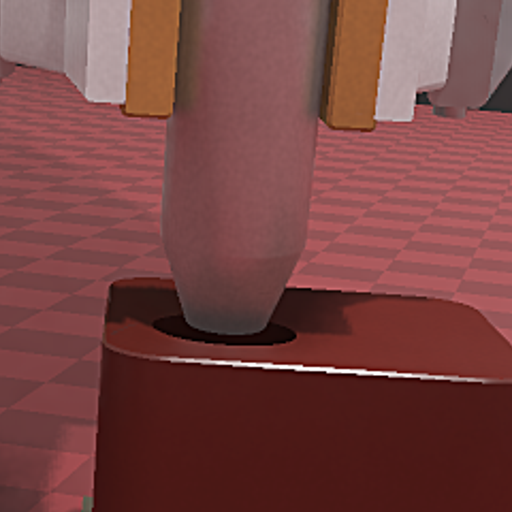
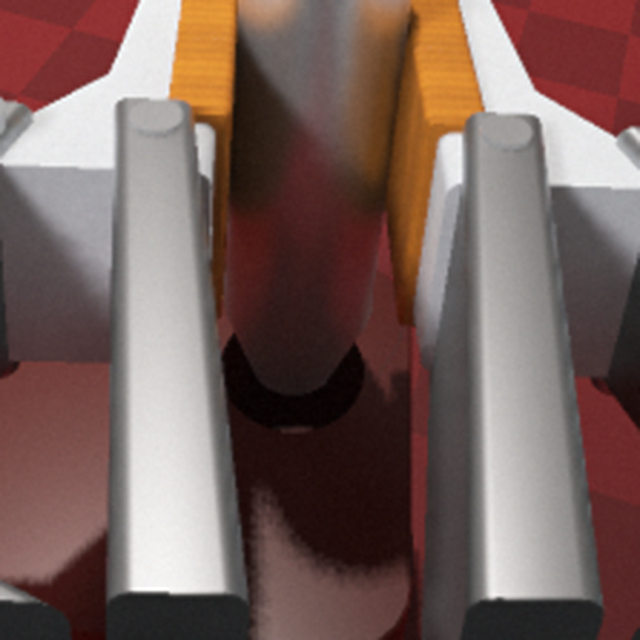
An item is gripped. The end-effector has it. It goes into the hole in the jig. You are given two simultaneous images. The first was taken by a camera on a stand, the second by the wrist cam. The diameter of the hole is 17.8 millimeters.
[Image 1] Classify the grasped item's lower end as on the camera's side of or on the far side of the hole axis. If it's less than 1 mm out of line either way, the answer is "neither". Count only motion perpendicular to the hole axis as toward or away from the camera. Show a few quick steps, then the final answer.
Image 1: leading end at (225, 322), hole at (224, 329)
Image 2: leading end at (292, 362), hole at (292, 367)
Let g be the gap along the axis, d the offset away from image 1's camera, and s the offset to the right in image 1
s ≈ 0.1 mm
In image 1 it looks 0.9 mm out along the axis: 0.98 g + 0.2 d = 0.9
In image 2 it looks 0.5 mm out along the axis: 0.6 g - 0.8 d + 0.05 s = 0.5
Solving: g = 0.9 mm, d = 0.1 mm
So: neither
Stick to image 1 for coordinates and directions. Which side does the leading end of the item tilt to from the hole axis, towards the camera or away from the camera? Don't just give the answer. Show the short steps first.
If it were straight, the item would be seen about 79° from end-on
It's seen about 73° from end-on
Its top leans 79 - 73 = 6° towards the camera, so its leading end points away from the camera
So: Away
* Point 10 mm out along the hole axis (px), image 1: (231, 247)
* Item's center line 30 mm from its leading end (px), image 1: (247, 70)
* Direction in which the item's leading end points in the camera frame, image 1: [-0.08, 0.91, 0.40]
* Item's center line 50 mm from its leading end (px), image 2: (322, 16)
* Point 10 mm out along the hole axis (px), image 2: (296, 313)
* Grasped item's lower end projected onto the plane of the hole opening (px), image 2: (291, 367)
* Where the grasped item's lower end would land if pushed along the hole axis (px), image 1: (225, 329)
